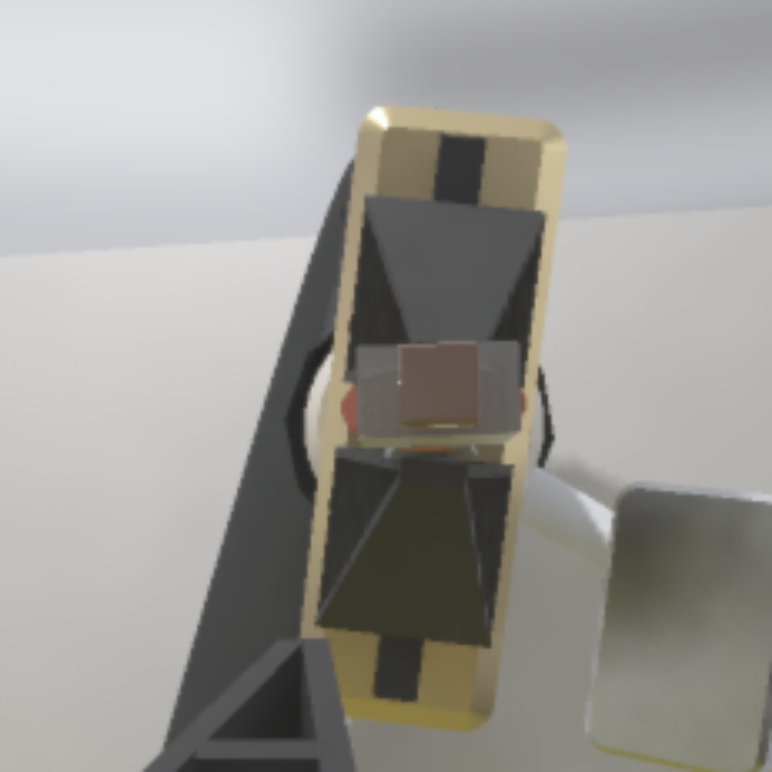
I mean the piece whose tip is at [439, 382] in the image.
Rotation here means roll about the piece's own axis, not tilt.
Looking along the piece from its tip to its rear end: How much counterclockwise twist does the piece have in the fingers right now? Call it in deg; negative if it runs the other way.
8

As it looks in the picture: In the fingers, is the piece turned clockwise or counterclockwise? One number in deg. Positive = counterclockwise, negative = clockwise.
8

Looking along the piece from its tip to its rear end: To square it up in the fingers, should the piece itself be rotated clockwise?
yes

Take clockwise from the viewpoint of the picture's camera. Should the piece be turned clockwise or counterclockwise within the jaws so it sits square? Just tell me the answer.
clockwise
